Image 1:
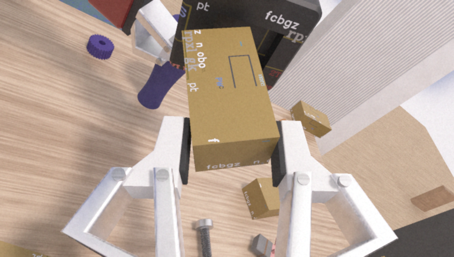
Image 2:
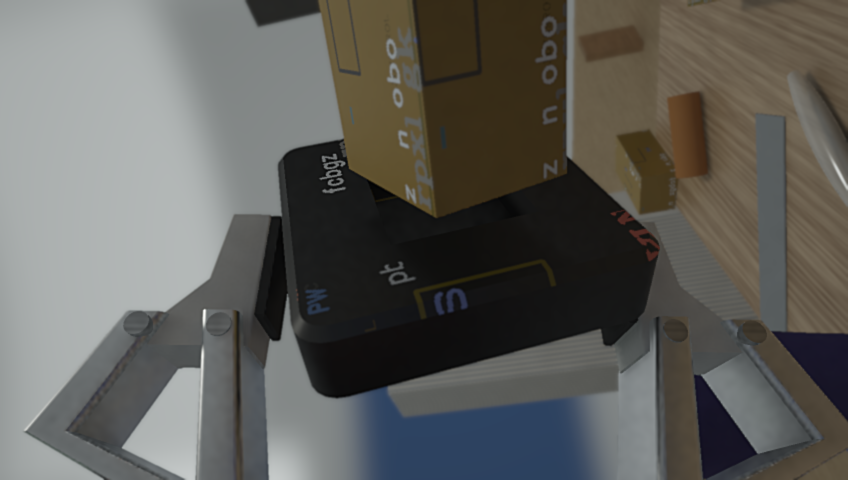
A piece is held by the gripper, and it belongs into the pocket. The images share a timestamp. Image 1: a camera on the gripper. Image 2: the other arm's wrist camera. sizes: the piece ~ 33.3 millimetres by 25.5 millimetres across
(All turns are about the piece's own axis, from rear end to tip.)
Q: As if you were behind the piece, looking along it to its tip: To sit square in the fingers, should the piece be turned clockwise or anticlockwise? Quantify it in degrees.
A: Clockwise, 0.3°
